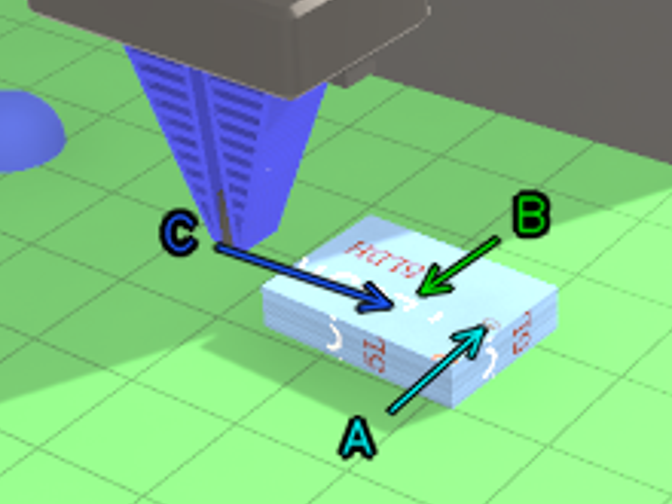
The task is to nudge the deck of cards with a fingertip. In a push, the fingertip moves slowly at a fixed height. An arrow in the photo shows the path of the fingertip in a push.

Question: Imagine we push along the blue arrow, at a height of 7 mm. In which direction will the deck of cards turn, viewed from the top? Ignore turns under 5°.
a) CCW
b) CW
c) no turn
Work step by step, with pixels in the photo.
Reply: The push goes from (218, 247) to (387, 304).
In the photo, it goes mostly right.
The center of mass is at (409, 306). Projected to the push's height, it's at (409, 311).
The push's line passes through the center of mass.
Pushing right, through the center of mass, slides it with almost no turn.
Answer: c
